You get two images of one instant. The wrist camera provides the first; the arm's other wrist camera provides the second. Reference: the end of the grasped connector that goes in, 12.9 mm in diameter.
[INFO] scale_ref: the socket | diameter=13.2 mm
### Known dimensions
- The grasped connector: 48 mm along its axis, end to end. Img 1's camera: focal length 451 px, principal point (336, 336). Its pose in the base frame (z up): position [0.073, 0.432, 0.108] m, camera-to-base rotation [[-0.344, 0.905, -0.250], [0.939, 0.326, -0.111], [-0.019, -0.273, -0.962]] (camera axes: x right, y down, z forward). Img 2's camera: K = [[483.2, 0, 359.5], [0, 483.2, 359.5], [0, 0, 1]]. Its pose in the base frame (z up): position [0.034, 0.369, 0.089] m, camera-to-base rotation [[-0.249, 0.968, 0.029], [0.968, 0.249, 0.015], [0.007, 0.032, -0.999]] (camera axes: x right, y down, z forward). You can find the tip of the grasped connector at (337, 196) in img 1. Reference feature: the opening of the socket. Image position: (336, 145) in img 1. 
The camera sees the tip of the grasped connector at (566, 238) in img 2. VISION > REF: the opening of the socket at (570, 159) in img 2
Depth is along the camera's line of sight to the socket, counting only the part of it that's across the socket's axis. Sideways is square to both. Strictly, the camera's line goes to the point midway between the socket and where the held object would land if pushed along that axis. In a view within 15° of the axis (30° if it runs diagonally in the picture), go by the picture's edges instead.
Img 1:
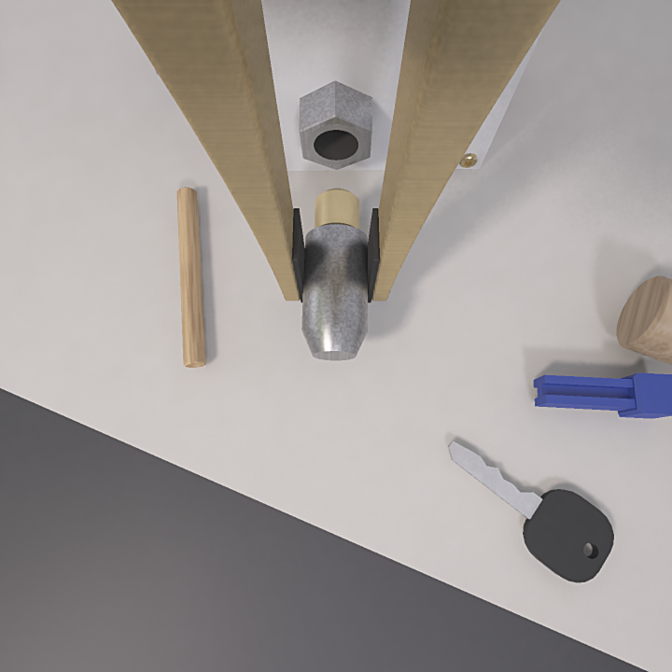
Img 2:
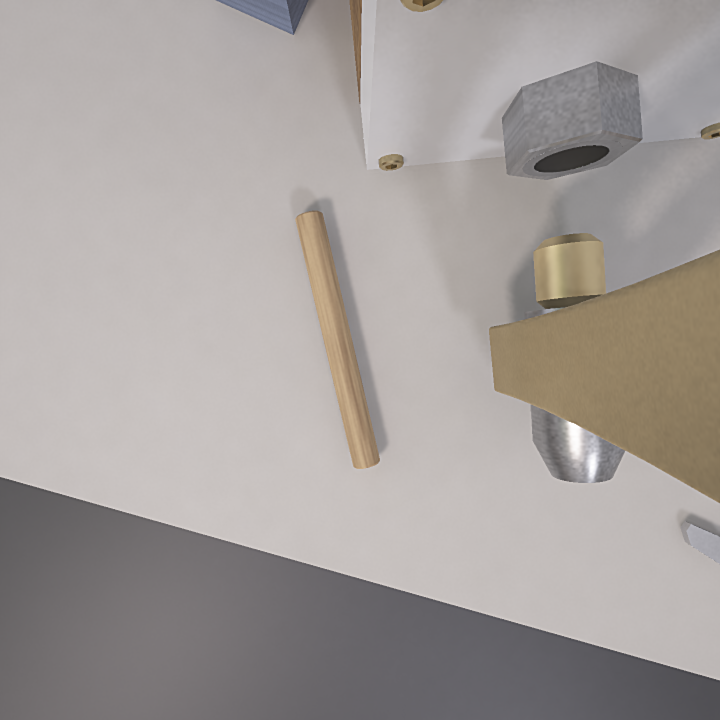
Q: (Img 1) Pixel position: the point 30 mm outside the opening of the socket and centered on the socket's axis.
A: (336, 238)
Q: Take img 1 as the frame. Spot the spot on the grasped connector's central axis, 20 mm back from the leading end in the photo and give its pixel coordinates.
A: (336, 259)
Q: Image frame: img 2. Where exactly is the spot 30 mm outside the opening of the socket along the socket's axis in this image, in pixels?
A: (583, 317)
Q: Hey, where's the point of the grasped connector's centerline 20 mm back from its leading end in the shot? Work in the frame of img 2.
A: (572, 337)
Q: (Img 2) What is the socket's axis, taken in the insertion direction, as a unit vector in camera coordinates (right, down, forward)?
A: [-0.10, -0.99, -0.03]
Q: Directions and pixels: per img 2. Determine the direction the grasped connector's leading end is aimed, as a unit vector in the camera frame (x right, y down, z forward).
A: [-0.08, -1.00, -0.04]
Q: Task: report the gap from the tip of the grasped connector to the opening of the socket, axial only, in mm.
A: 13.8 mm
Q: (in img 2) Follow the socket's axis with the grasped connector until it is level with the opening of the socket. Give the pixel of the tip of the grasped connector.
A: (560, 169)
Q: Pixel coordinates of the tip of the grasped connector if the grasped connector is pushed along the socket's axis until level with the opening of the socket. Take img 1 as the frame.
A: (337, 156)
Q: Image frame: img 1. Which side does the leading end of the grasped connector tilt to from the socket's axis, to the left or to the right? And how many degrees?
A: right, 1°
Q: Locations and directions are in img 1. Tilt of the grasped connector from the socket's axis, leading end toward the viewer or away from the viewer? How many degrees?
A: 0°
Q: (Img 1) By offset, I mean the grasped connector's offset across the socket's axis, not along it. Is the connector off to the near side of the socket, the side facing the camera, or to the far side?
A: far
